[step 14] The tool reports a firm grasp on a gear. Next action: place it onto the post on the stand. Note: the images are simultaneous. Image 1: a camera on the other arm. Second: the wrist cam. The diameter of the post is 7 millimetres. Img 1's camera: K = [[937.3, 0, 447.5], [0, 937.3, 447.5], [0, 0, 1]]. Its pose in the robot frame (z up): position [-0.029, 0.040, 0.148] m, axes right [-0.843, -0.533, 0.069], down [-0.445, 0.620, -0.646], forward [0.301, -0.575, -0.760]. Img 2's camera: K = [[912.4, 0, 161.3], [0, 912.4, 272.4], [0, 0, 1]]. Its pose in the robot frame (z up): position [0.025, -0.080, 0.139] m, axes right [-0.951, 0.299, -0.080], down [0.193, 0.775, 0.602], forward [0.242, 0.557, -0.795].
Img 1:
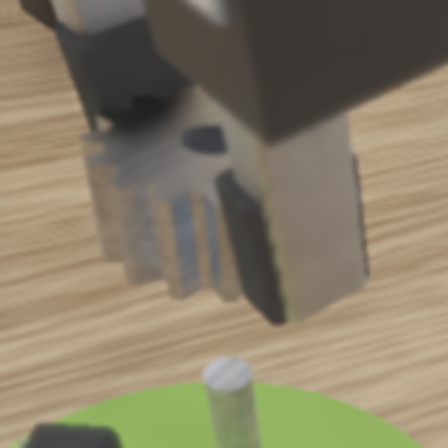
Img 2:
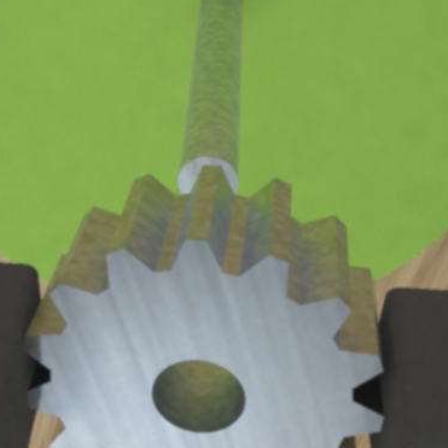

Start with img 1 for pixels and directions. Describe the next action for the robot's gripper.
Tilt the gear's tail end 2 degrees left and 5 degrees towards the camera, pivoting on its leading end. Shift the gear 2.1 mm left and 0.5 mm away from the camera. Then push it straight on.
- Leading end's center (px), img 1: [222, 233]
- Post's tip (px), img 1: [227, 373]
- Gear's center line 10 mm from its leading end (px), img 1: [216, 159]
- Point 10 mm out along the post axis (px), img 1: [219, 322]
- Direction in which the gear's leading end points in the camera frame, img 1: [-0.09, 0.71, 0.69]
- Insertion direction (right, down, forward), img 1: [-0.07, 0.65, 0.76]
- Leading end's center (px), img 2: [212, 309]
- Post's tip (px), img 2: [208, 182]
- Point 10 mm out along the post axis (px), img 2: [204, 231]
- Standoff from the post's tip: 25.0 mm
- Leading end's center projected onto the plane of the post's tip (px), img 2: [220, 171]
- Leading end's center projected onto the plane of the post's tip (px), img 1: [242, 374]
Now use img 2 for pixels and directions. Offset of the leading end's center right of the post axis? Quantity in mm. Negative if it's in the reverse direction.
1.3
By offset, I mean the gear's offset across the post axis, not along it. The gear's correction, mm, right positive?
-1.3 mm
